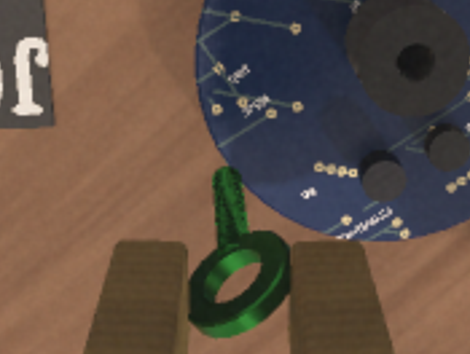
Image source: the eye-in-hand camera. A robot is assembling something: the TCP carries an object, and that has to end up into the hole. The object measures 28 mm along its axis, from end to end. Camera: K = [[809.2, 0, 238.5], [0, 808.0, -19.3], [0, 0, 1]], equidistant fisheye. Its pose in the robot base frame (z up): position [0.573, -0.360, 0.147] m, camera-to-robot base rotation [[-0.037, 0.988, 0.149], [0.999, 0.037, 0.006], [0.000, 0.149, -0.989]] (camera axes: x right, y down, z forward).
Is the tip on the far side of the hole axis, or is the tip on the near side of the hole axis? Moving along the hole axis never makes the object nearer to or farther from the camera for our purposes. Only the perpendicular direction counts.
Far side

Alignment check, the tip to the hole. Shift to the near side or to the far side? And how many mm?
7.5 mm to the near side

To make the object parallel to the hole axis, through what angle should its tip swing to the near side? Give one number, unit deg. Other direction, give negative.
-11

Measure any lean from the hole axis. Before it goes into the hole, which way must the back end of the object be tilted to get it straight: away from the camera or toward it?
The back end must be tilted 11° toward the camera.

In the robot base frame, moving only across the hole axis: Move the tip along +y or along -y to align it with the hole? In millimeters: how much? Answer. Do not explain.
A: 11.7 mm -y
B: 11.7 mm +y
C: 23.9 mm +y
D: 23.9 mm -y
C

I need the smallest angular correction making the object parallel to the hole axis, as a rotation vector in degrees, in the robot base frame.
[4, -10, 0]

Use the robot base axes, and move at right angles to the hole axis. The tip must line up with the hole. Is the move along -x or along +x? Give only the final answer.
-x

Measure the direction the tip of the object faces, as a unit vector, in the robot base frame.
[-0.17, -0.08, -0.98]

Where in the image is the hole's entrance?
(415, 62)

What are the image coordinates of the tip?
(226, 177)

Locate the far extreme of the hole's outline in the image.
(419, 79)

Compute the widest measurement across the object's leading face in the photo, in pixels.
30

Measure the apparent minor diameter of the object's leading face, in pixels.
25

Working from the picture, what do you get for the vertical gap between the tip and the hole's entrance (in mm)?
0.5

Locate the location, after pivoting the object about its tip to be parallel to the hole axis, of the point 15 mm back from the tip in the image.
(224, 227)

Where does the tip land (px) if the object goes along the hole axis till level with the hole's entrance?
(226, 176)
